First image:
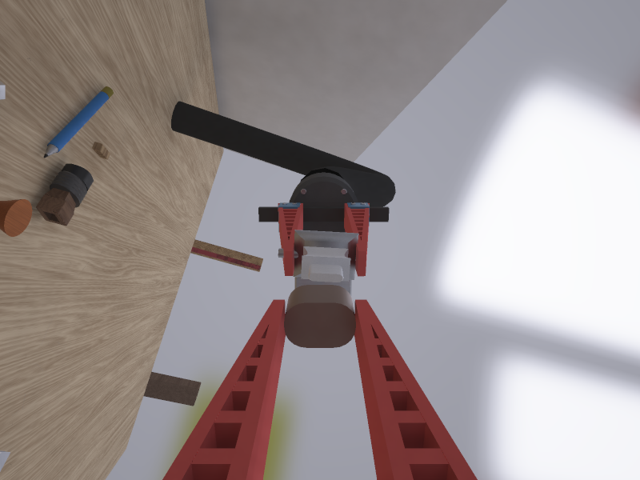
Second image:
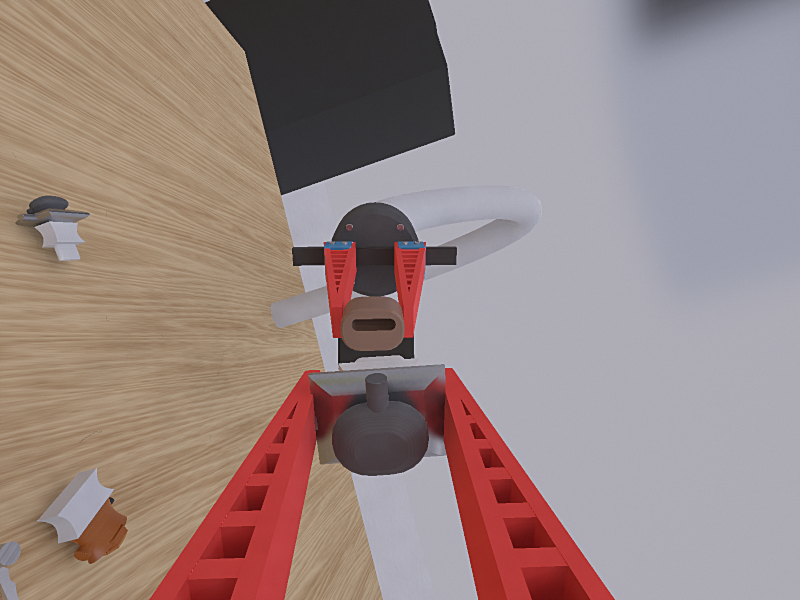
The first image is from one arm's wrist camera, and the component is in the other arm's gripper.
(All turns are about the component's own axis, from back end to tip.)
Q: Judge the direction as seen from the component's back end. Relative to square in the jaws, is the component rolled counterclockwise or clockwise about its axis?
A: Counterclockwise
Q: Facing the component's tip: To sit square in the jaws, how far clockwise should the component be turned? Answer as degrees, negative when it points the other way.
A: -3
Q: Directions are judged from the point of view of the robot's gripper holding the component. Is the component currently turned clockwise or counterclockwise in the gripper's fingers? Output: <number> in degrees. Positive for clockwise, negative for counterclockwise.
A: -3
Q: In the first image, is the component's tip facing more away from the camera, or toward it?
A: Toward
